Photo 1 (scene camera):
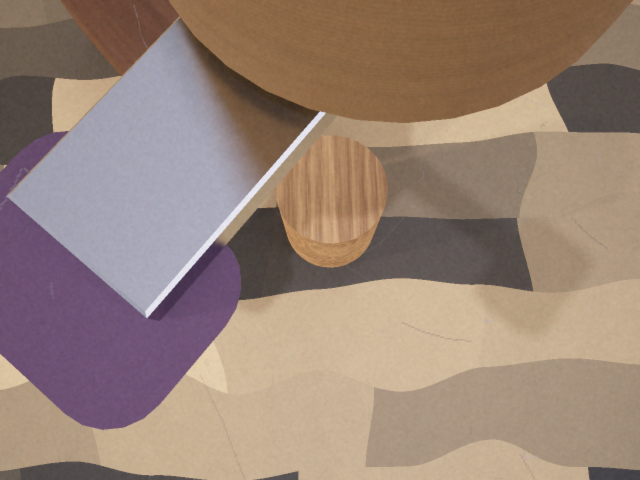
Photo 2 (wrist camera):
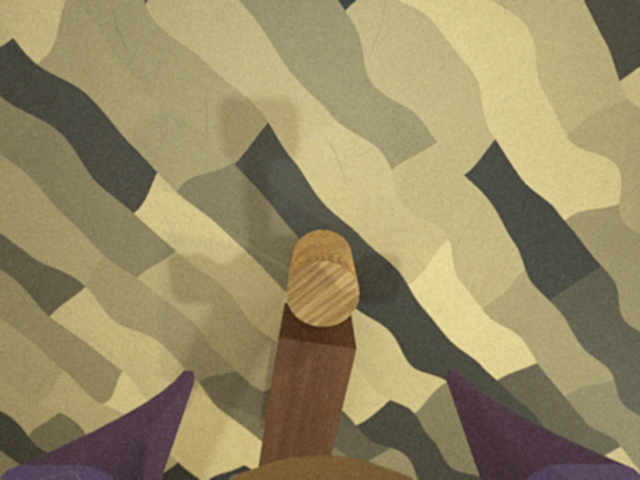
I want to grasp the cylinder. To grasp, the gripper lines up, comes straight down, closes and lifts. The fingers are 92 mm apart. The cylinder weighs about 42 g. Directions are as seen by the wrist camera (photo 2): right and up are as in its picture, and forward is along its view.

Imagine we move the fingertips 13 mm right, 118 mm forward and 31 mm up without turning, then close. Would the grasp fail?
No
